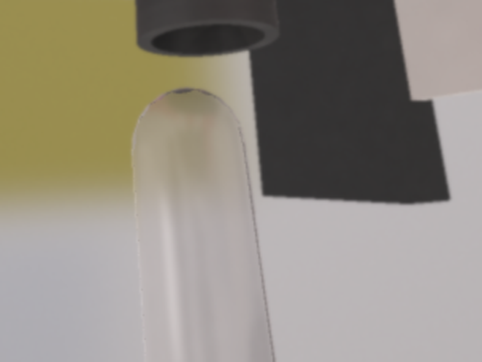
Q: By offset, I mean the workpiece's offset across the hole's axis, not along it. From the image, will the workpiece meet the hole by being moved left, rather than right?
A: No
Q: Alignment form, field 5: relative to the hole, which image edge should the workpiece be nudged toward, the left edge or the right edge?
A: Right edge
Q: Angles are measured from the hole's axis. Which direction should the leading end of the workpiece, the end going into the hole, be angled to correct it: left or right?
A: right
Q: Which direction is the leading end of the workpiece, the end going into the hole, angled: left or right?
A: left
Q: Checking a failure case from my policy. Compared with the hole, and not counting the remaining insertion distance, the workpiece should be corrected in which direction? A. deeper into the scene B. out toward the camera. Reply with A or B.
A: B
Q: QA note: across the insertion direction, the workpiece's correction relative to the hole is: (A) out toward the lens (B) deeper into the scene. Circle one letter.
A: A
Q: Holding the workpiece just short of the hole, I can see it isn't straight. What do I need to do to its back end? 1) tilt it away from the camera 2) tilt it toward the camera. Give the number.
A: 1
